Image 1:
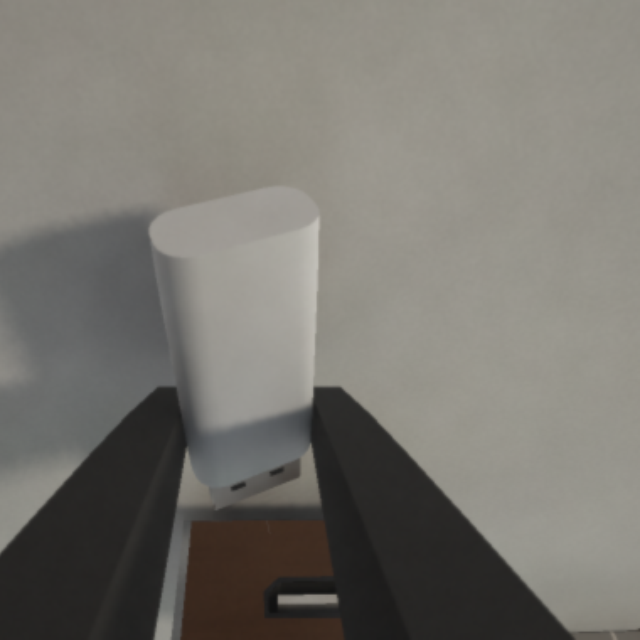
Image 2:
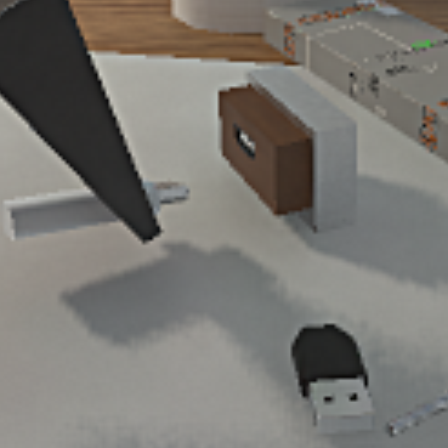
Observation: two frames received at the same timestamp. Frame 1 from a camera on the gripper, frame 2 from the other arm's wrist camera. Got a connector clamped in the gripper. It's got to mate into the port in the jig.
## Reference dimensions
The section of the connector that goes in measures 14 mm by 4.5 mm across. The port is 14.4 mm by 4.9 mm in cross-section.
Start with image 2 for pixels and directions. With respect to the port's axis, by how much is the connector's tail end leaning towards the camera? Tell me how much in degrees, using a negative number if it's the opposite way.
+4

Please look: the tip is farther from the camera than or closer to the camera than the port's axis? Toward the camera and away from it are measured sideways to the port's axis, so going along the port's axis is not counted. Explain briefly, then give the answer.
Image 2: tip at (180, 190), port at (244, 142)
Image 1: tip at (253, 481), port at (310, 596)
Let g be the gap along the axis, d the offset away from image 2's camera, and s the offset downward in image 2
s ≈ 9.4 mm
In image 2 it looks 20.4 mm out along the axis: 0.95 g + 0.33 d - 0.01 s = 20.4
In image 1 it looks -10.4 mm across the axis (right is positive): 0.76 d - 0.65 s = -10.4
Solving: g = 23.5 mm, d = -5.6 mm
Answer: Closer

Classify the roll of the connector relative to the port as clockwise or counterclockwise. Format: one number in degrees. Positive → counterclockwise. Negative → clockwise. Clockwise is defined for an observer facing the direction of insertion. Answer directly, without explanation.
+21

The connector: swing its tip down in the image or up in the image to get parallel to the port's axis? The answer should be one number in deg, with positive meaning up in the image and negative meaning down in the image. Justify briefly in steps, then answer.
Tip at (180, 190)
30 mm back along its center line: (77, 208)
If it were straight, that would be at (77, 215)
The difference has a component of 6.5 px up in the image
At about 3.66 px/mm, that's 6.5 / 3.66 = 1.8 mm
Its tail end leans asin(1.8 / 30) = 3° that way, so its tip points down in the image
Answer: +3
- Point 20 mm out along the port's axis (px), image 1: (316, 527)
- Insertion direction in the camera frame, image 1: [0.01, 0.86, 0.51]
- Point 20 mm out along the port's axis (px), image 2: (180, 157)
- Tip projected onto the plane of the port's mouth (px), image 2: (258, 172)
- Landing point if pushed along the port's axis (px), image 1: (254, 564)
